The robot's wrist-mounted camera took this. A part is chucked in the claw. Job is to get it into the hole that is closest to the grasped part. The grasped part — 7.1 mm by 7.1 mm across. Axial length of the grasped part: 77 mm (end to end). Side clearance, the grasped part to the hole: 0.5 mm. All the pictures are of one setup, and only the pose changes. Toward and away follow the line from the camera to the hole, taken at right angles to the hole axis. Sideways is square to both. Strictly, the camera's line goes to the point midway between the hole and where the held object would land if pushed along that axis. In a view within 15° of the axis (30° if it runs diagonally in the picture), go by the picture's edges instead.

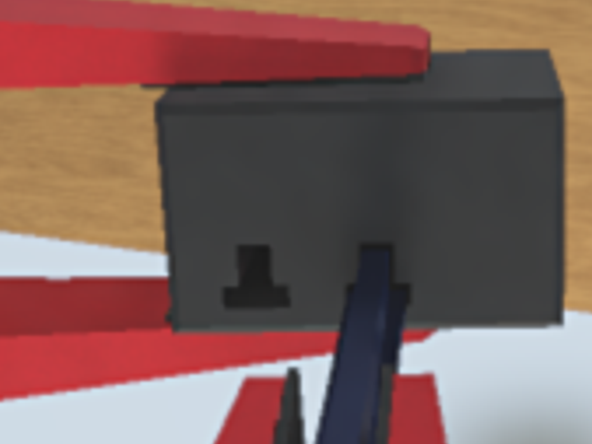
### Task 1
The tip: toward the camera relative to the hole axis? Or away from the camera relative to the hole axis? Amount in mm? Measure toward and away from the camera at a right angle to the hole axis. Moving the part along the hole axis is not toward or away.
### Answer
0 mm

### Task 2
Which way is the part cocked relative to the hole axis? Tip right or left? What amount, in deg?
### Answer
0°

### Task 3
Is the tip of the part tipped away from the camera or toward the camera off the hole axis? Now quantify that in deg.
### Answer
0°

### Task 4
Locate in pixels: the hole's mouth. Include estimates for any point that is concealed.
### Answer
(377, 275)

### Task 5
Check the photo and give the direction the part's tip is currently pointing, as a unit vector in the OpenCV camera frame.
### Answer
[-0.04, -0.31, 0.95]

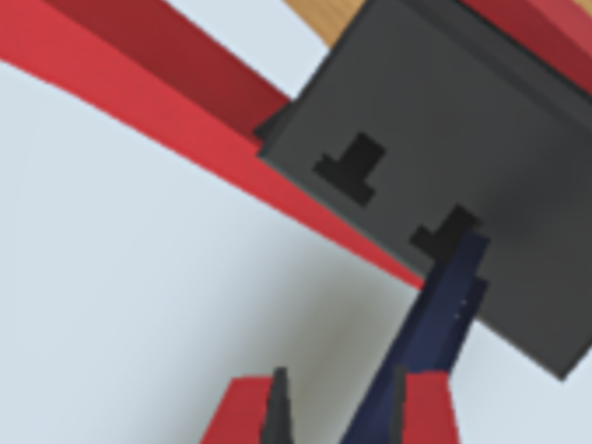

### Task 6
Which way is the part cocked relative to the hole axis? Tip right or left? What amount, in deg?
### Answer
0°

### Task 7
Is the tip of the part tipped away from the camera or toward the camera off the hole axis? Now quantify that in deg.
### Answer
0°

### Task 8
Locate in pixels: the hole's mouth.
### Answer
(452, 236)

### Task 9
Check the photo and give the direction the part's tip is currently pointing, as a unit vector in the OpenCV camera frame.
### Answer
[0.13, -0.36, 0.93]

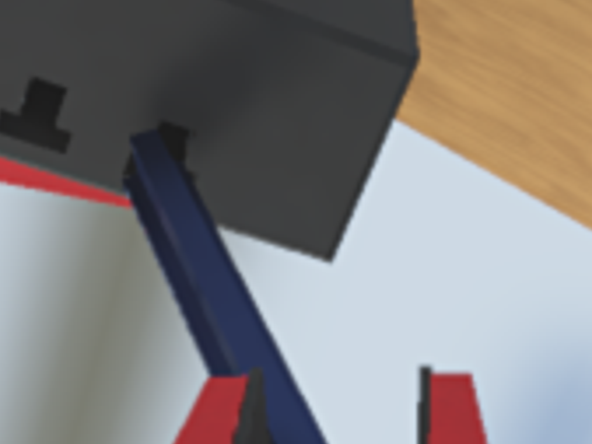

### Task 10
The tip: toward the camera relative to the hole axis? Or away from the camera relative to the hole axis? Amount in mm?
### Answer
toward, 1 mm

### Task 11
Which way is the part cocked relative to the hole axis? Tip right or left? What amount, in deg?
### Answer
left, 21°

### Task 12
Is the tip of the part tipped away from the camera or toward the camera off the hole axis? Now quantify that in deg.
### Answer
toward, 2°

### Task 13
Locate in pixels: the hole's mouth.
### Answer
(167, 155)

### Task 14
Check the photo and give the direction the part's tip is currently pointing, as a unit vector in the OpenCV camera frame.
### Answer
[-0.42, -0.58, 0.70]

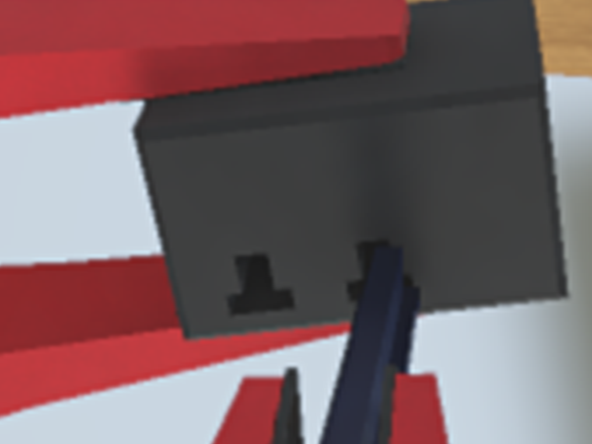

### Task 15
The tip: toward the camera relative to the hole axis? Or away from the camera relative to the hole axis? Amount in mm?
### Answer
0 mm

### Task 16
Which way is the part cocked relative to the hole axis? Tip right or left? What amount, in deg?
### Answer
right, 3°

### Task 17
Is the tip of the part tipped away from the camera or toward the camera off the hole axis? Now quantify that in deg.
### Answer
away, 10°

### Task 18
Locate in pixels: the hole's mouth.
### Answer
(377, 270)

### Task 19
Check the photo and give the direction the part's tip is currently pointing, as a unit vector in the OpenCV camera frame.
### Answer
[-0.01, -0.32, 0.95]

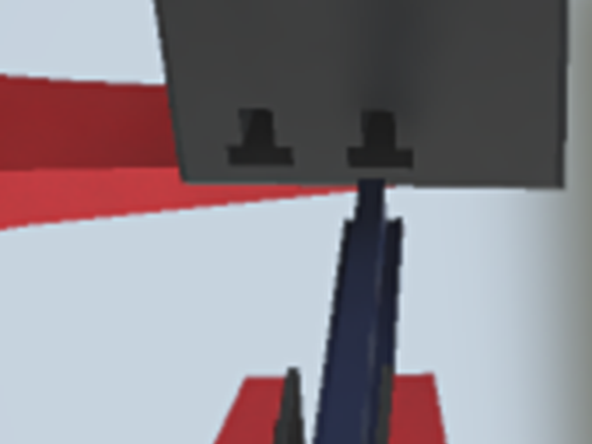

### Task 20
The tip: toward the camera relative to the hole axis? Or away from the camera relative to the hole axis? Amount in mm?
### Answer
away, 4 mm

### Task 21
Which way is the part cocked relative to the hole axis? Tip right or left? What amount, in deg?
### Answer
left, 2°

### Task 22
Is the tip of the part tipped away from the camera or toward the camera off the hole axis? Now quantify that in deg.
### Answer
away, 8°

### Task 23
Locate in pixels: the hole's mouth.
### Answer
(379, 139)

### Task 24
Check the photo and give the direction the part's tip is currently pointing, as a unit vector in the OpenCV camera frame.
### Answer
[-0.04, -0.48, 0.88]

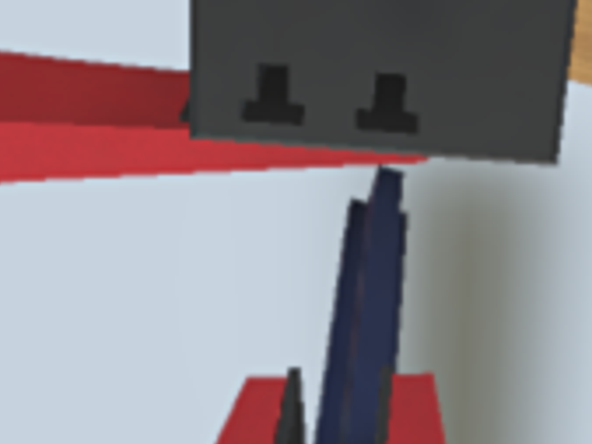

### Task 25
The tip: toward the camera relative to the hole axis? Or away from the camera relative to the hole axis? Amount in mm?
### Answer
away, 4 mm

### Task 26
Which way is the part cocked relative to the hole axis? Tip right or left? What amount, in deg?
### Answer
0°

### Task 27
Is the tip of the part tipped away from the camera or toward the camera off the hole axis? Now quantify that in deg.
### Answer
toward, 2°

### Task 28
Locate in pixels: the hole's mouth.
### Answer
(388, 103)

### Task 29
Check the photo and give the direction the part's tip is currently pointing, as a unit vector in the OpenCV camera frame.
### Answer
[-0.03, -0.51, 0.86]

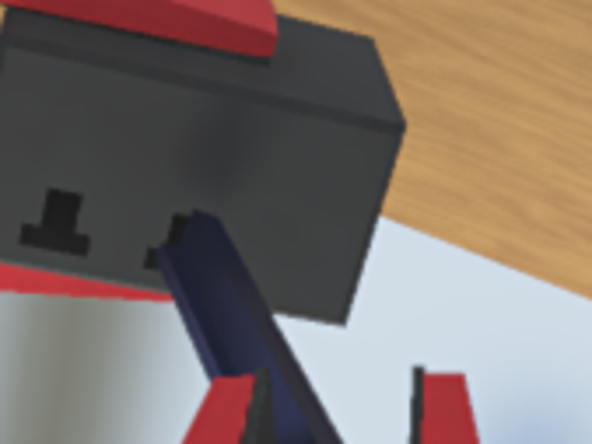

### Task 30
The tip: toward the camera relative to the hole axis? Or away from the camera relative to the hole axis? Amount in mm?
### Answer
toward, 4 mm

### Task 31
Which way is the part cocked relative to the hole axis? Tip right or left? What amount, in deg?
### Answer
left, 10°

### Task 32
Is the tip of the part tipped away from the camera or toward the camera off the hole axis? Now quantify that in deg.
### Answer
away, 2°

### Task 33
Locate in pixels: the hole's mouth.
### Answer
(183, 245)

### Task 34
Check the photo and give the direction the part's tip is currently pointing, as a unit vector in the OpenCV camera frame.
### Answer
[-0.37, -0.40, 0.84]

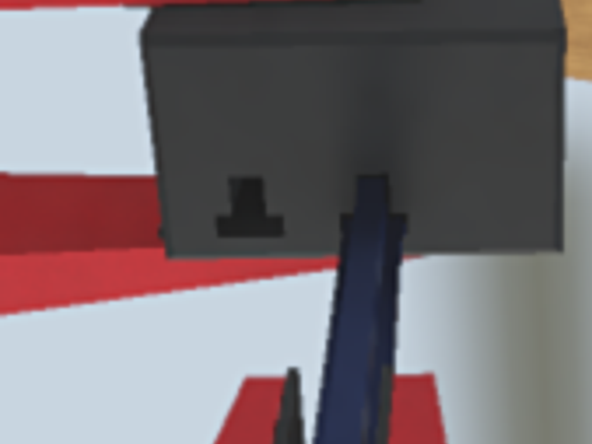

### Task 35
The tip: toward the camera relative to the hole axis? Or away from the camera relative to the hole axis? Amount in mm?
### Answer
0 mm

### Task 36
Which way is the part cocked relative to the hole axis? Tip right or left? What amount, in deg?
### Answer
0°

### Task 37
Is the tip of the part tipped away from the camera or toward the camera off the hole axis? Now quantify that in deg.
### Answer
0°

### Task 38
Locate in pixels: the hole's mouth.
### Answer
(373, 205)

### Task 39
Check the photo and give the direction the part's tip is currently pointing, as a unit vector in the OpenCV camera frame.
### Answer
[-0.04, -0.48, 0.88]
